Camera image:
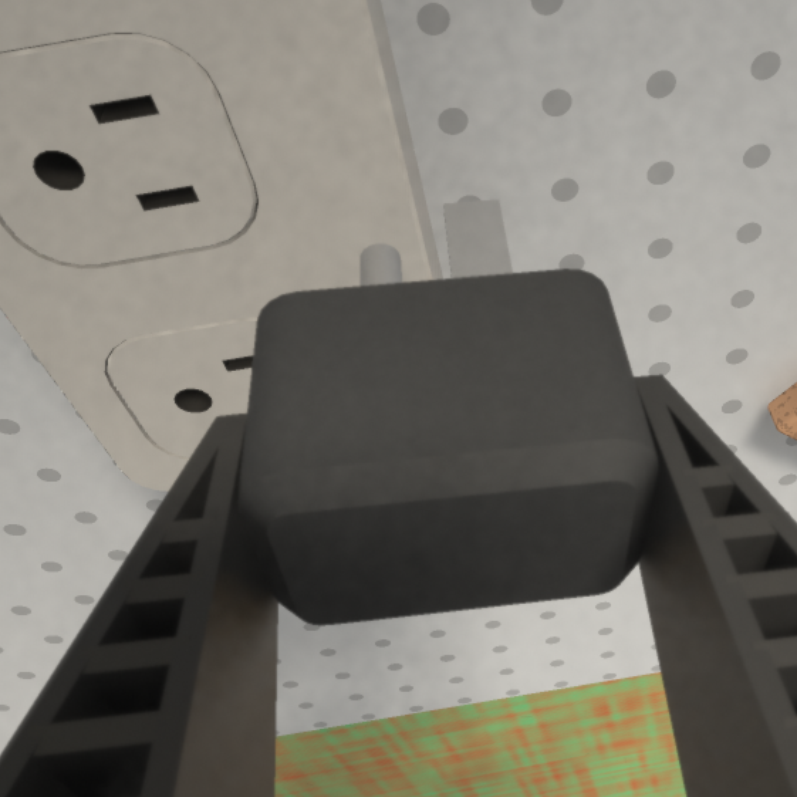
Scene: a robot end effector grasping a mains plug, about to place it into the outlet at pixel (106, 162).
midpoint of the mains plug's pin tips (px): (430, 252)
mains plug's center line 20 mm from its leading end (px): (441, 374)
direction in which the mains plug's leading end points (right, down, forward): [-0.12, -0.73, 0.67]
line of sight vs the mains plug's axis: 39°
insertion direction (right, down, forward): [-0.12, -0.73, 0.67]
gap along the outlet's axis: 15.9 mm
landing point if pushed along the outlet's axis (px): (422, 175)
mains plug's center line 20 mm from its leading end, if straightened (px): (441, 374)
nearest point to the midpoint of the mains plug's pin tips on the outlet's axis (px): (79, 243)
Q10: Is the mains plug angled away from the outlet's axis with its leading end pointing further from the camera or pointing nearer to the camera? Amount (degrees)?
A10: 0°
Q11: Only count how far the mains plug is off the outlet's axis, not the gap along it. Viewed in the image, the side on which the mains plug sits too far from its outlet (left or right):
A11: Right
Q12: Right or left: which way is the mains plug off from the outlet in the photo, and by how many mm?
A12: Right, 38.4 mm
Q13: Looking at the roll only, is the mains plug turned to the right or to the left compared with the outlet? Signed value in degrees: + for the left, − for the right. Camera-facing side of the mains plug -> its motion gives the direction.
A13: -6
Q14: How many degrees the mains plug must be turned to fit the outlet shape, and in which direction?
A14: 6° counterclockwise
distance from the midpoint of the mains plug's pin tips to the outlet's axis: 38.8 mm
